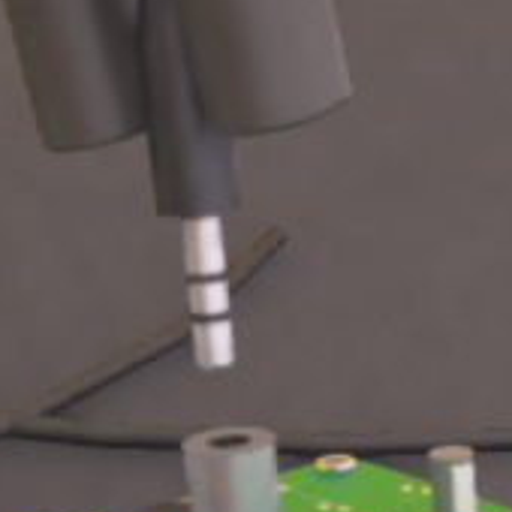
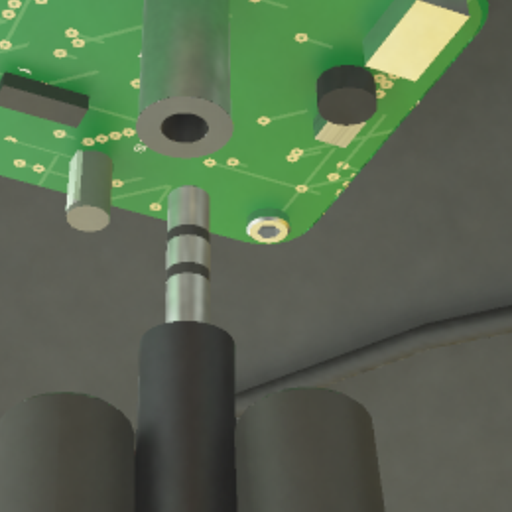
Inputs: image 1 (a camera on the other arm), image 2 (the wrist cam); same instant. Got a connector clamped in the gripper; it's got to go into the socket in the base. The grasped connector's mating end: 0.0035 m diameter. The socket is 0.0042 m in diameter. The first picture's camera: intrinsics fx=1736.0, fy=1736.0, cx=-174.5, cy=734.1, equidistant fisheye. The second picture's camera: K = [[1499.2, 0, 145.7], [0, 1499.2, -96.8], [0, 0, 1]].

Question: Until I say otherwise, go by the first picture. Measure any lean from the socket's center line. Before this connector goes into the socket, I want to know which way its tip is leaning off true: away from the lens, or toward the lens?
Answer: Toward the lens
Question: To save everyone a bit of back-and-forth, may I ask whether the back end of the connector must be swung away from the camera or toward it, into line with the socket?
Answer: Toward
